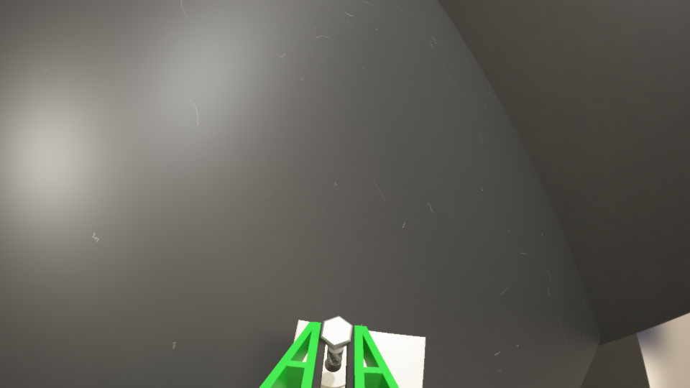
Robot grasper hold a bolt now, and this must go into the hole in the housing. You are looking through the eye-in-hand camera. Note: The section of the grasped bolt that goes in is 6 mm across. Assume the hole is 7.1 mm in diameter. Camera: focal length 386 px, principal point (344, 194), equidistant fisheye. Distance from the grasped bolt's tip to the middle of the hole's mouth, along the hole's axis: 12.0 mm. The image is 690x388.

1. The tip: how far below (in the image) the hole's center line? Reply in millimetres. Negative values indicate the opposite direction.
0.7

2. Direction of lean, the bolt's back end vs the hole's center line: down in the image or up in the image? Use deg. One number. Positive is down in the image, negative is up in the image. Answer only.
-1

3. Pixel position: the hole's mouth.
(333, 364)

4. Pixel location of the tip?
(334, 358)

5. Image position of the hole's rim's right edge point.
(341, 364)

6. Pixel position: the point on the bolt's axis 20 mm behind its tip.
(335, 343)

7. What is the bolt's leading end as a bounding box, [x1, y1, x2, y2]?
[327, 351, 342, 365]

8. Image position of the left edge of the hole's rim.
(324, 364)

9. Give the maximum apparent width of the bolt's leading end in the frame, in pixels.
15

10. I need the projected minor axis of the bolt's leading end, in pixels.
14

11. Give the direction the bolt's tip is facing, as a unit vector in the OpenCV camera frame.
[-0.04, 0.64, 0.77]

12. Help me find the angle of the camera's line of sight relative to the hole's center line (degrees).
14
